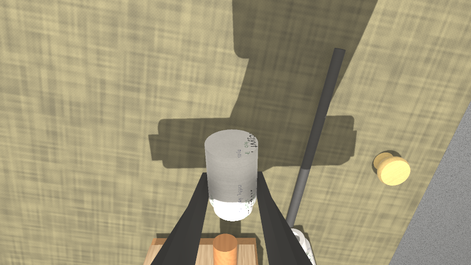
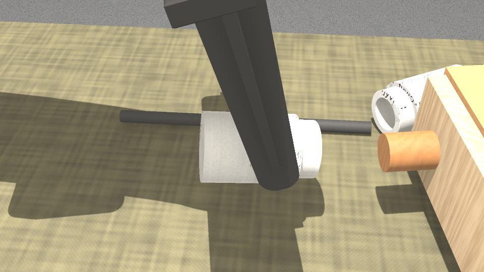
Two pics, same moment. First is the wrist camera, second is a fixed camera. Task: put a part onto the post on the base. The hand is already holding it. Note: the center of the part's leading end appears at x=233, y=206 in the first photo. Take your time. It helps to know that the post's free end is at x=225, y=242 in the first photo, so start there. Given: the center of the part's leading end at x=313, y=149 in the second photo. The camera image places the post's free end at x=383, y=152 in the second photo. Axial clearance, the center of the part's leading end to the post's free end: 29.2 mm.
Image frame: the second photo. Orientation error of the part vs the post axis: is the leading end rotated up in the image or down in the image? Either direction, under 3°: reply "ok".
down

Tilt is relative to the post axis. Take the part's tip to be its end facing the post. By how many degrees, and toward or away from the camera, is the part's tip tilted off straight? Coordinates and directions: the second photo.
6 degrees, away from the camera.

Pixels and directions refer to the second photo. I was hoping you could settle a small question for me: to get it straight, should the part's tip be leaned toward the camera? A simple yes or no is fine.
Yes

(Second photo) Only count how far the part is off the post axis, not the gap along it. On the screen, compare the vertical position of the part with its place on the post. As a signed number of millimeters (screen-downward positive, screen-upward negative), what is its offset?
-3.3 mm

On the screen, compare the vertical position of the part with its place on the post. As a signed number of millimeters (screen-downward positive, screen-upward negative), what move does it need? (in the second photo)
+3.3 mm

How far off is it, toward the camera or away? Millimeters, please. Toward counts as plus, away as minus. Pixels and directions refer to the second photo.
-4.5 mm

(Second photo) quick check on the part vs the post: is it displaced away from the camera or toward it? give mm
away from the camera, 4.5 mm
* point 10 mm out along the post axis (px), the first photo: x=224, y=230
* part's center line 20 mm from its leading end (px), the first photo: x=232, y=182
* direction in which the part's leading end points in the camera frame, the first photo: [0.02, 0.86, 0.50]
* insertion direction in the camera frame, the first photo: [0.00, 0.92, 0.39]
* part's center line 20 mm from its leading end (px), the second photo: x=268, y=148
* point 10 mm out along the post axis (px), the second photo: x=360, y=154
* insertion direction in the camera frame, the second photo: [1.00, -0.06, 0.04]
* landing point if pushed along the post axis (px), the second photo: x=379, y=145
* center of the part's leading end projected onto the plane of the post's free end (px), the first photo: x=233, y=241
